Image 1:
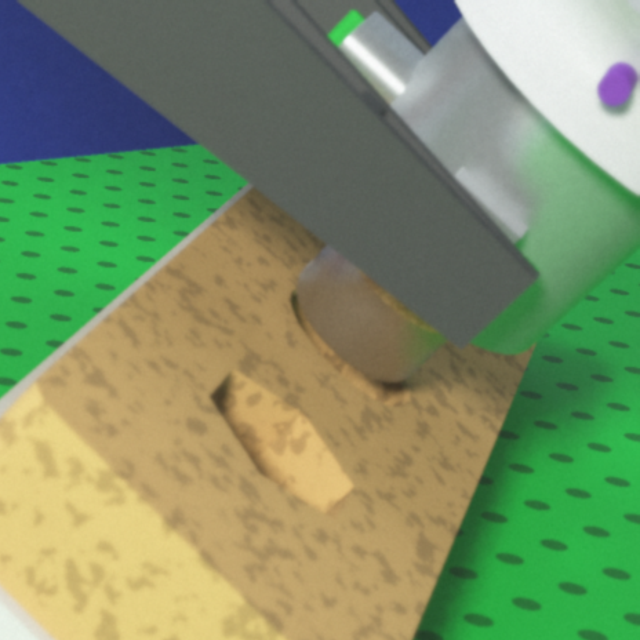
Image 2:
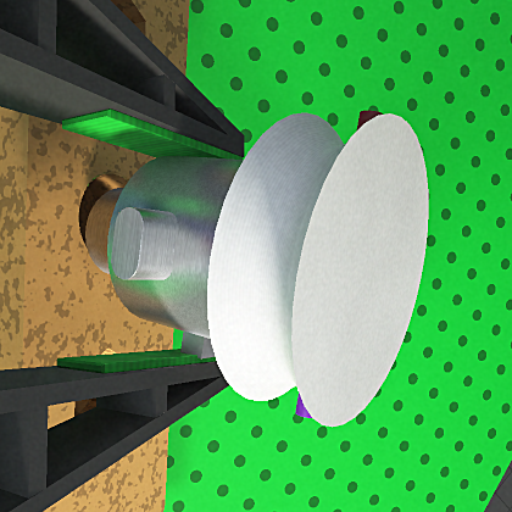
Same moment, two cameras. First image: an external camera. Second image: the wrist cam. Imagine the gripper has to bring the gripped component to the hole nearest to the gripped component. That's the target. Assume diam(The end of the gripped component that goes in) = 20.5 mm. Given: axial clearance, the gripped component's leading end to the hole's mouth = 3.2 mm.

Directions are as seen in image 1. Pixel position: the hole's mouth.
(350, 346)
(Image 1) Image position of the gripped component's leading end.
(352, 327)
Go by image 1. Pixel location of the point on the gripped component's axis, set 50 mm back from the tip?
(617, 67)
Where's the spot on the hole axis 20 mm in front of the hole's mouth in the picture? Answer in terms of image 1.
(453, 247)
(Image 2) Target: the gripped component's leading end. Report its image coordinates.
(116, 231)
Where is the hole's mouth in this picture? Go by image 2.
(113, 218)
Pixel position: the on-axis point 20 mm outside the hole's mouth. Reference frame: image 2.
(177, 218)
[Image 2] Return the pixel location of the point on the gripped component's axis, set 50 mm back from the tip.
(304, 264)
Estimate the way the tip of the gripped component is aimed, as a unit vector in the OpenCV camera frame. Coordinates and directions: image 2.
[-0.77, -0.21, 0.61]
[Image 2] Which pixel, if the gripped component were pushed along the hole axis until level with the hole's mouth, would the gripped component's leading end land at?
(107, 231)
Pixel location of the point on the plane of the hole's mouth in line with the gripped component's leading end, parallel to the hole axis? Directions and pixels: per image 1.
(335, 342)
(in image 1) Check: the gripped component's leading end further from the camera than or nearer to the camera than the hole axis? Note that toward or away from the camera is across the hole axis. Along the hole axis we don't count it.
nearer
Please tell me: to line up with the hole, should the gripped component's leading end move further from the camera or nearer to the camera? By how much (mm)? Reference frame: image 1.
further, 3.3 mm
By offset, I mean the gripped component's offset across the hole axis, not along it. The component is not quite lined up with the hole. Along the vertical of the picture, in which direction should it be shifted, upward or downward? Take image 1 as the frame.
Downward
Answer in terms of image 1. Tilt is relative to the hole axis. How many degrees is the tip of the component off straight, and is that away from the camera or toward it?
6°, away from the camera
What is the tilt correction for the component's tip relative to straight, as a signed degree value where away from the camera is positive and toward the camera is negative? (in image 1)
-6°
